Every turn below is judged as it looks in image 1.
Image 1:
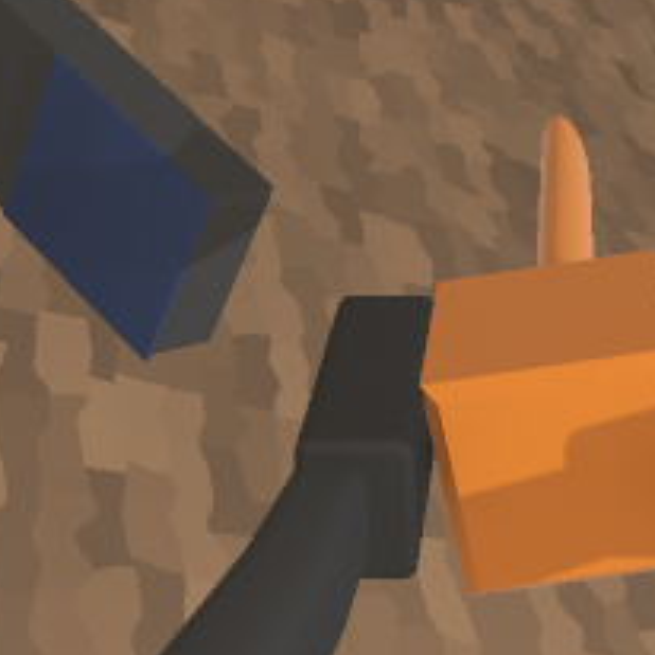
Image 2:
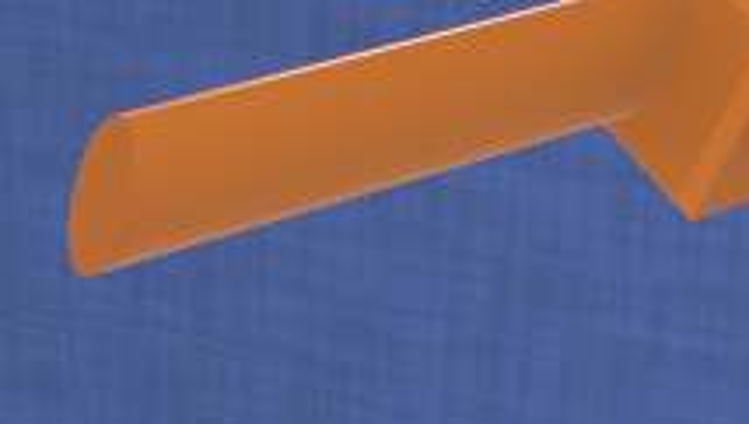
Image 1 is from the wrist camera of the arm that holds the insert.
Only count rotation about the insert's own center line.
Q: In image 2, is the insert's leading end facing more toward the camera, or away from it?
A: toward
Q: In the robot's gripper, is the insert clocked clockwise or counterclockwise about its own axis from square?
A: counterclockwise
